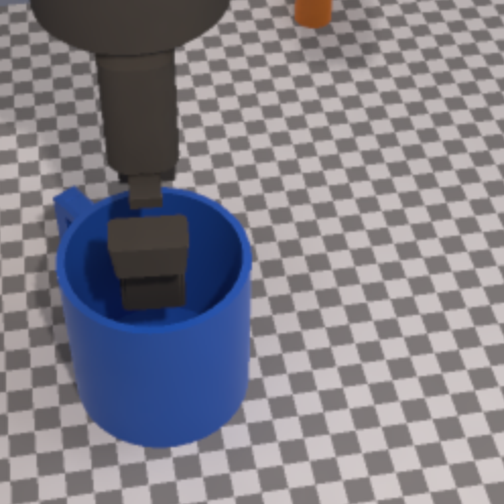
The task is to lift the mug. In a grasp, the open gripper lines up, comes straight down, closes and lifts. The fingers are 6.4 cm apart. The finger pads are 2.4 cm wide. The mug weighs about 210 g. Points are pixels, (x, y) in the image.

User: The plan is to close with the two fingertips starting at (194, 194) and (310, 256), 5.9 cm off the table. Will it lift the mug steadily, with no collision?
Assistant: No
